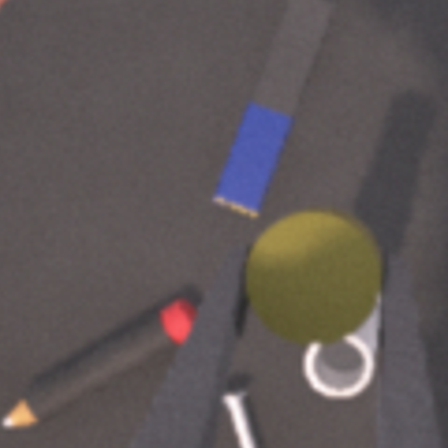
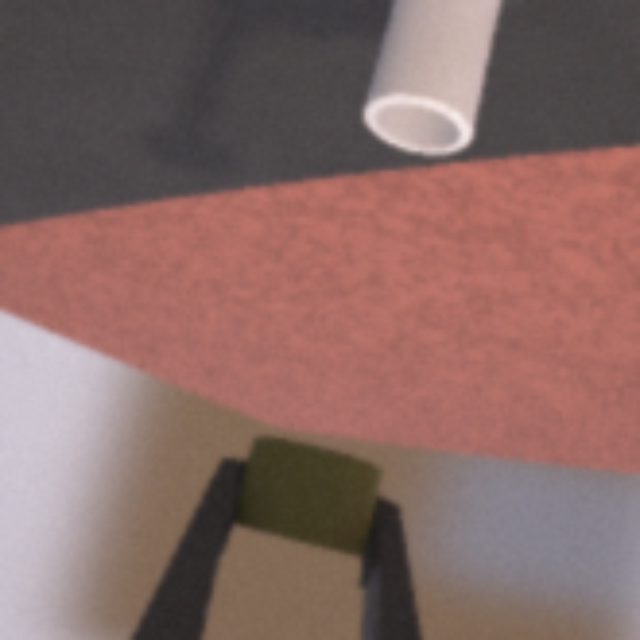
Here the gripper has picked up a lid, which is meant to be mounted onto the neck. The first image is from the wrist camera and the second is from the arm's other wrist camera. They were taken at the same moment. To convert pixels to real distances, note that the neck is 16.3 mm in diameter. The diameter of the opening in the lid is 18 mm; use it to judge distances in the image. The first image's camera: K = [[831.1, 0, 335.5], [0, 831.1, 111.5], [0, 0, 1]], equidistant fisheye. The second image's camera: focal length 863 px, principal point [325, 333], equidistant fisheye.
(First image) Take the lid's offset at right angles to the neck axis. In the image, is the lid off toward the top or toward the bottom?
Top
